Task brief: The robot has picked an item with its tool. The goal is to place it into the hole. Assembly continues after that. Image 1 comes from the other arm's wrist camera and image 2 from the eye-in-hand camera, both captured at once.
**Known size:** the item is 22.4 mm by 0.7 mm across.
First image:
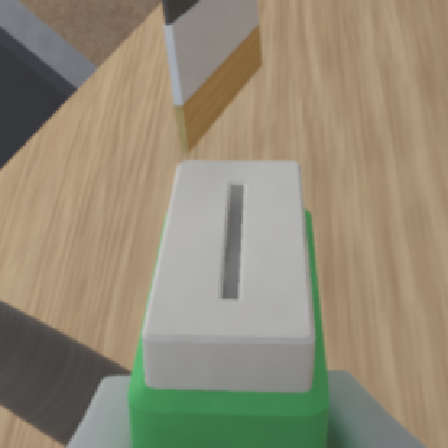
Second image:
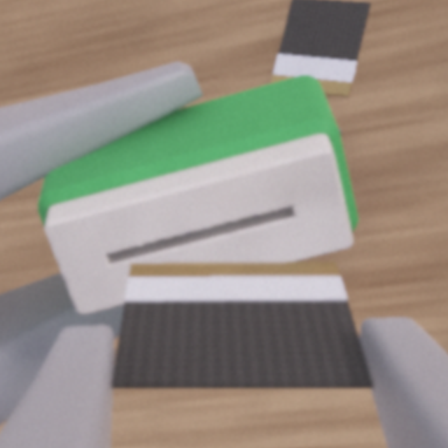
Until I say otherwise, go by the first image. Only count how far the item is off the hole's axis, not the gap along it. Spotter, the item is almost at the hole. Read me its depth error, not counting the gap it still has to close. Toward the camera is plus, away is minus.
-3.8 mm
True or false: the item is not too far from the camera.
False
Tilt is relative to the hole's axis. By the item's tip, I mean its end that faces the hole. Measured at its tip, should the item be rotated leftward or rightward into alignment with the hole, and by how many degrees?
Leftward, 6°
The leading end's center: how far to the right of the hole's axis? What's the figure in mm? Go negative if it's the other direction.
-0.8
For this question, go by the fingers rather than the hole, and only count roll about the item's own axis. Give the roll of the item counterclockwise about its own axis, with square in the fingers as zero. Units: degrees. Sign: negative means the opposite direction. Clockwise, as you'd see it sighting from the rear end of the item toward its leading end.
0
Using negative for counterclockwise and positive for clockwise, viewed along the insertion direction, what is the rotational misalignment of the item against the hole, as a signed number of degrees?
+15°
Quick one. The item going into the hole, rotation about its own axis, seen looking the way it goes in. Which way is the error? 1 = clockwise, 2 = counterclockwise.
1
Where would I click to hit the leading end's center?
(226, 104)
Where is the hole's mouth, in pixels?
(234, 232)
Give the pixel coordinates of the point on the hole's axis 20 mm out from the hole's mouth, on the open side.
(236, 8)
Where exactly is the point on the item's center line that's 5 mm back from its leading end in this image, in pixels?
(220, 48)
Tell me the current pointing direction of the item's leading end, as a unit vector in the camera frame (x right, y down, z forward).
[0.13, 0.82, 0.56]
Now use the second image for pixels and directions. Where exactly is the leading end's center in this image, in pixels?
(232, 265)
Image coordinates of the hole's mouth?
(199, 236)
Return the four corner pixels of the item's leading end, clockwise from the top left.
(133, 263), (333, 261), (333, 267), (133, 268)
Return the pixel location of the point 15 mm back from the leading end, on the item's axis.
(237, 324)
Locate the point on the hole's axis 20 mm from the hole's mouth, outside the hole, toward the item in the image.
(204, 323)
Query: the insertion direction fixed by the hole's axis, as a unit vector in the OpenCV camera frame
[0.01, -0.50, 0.87]
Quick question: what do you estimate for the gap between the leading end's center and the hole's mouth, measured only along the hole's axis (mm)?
10.9
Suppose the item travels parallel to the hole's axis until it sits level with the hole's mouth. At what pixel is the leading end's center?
(227, 222)
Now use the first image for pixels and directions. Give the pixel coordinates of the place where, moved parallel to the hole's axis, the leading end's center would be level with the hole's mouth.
(225, 214)
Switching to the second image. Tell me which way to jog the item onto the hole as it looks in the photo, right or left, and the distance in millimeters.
Left, 3.5 millimeters
